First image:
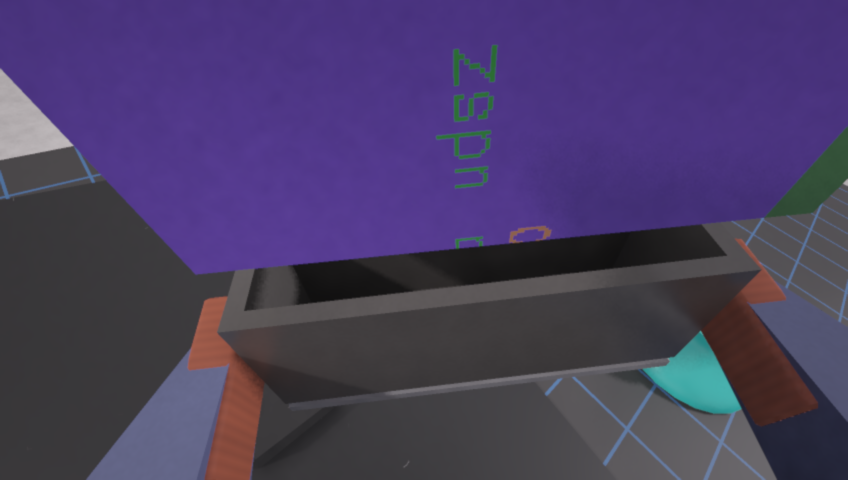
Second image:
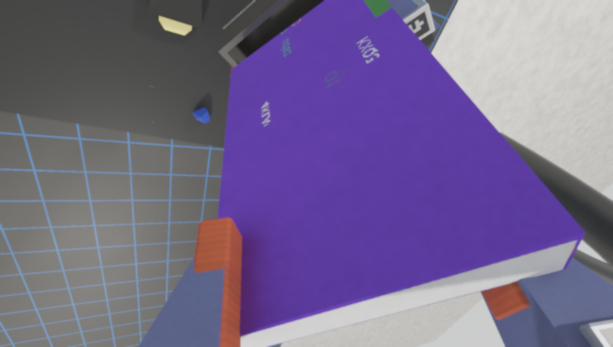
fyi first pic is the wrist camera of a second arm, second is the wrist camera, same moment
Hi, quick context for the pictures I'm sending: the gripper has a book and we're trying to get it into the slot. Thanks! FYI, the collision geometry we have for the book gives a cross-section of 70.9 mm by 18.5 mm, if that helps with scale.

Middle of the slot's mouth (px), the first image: [476, 234]
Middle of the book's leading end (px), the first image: [486, 191]
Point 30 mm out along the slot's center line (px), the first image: [489, 41]
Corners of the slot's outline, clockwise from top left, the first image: [267, 217], [660, 174], [727, 255], [243, 311]
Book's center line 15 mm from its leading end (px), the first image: [495, 82]
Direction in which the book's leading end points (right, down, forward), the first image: [0.07, 0.64, 0.77]
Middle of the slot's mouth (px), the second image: [293, 24]
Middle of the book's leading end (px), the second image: [301, 42]
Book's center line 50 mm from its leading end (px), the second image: [317, 106]
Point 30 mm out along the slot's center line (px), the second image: [300, 51]
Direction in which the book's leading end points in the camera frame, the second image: [-0.13, -0.76, 0.63]
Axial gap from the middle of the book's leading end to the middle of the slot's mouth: 12.9 mm
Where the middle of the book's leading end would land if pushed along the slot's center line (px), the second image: [298, 31]
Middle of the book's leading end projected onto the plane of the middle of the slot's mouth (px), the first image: [481, 254]
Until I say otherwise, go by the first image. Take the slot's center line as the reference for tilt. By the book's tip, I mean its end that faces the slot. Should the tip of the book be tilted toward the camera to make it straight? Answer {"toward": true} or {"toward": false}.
{"toward": true}
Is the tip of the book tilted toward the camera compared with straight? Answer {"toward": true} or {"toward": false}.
{"toward": false}
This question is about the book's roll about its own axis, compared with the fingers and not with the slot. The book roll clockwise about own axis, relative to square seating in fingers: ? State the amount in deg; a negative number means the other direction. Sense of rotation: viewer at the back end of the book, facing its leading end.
-29
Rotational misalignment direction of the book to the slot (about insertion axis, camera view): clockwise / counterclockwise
clockwise
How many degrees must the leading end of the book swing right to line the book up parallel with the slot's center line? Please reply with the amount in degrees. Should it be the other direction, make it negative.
-1
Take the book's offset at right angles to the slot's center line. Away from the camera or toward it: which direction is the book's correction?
Away from the camera.
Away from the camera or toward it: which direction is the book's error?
Toward the camera.
